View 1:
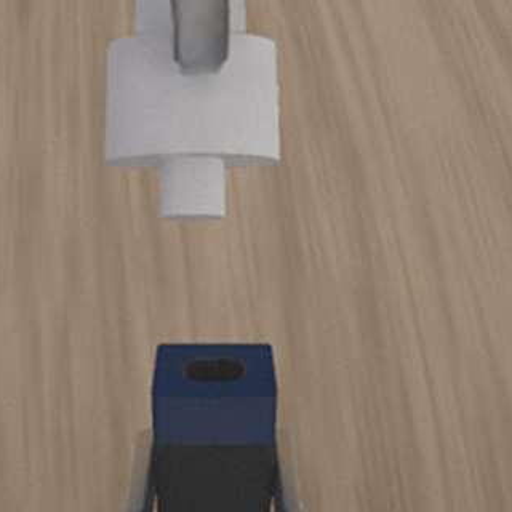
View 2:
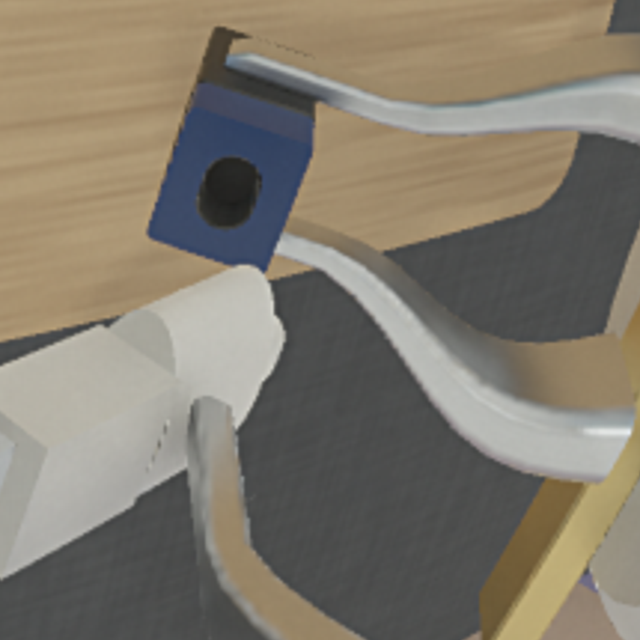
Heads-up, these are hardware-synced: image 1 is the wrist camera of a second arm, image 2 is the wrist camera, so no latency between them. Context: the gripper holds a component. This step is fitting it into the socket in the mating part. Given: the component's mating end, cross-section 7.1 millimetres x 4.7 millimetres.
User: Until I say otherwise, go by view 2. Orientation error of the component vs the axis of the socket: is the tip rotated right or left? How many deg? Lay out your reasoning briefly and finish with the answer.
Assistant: Tip at (257, 343)
30 mm back along its center line: (30, 459)
If it were straight, that would be at (225, 559)
The difference has a component of 212.0 px left
At about 14.4 px/mm, that's 212.0 / 14.4 = 14.7 mm
Its rear end leans asin(14.7 / 30) = 29° that way, so its tip points right
Final answer: Right, 29°

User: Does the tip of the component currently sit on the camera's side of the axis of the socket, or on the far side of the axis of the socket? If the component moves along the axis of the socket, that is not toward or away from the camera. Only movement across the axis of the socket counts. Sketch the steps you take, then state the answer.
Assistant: View 2: tip at (257, 343), socket at (228, 193)
View 1: tip at (192, 217), socket at (214, 368)
Let g be the gap along the axis, d the offset away from view 2's camera, and s the offset to the right in view 2
s ≈ 5.0 mm
In view 2 it looks 12.3 mm out along the axis: 0.42 g + 0.91 d - 0.04 s = 12.3
In view 1 it looks 16.3 mm out along the axis: 0.85 g - 0.1 d - 0.52 s = 16.3
Solving: g = 22.6 mm, d = 3.3 mm
Final answer: Far side

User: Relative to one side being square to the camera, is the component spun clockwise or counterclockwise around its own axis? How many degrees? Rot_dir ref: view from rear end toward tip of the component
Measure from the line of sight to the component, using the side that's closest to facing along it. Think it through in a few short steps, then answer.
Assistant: Across its tip, its midline runs from (236, 330) to (279, 357)
Square to the camera, that would run from (245, 320) to (270, 367)
So it's rolled about 34° counterclockwise
Final answer: Counterclockwise, 34°

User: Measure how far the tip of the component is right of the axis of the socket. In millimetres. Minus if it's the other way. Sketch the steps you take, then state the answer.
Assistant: Tip at (257, 343), socket at (228, 193)
Gap along the axis ≈ 22.8 mm
Pushed straight in, it lands at (272, 230)
Its miss has a component of 49.7 px right
Scale that way ≈ 9.91 px/mm
Offset = 49.7 / 9.91 = 5.0 mm
Final answer: 5.0

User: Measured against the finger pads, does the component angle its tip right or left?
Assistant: Right

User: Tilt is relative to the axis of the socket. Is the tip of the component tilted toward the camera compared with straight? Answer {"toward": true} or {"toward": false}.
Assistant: {"toward": false}

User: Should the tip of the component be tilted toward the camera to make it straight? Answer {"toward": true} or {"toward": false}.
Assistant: {"toward": true}

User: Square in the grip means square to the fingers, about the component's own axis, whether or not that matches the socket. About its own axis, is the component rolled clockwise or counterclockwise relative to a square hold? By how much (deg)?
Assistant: Clockwise, 18°
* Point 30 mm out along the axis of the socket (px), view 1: (213, 139)
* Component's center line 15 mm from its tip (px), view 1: (191, 86)
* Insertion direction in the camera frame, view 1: [0.02, 0.95, 0.32]
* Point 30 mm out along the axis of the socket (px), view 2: (197, 343)
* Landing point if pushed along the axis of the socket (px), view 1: (194, 393)
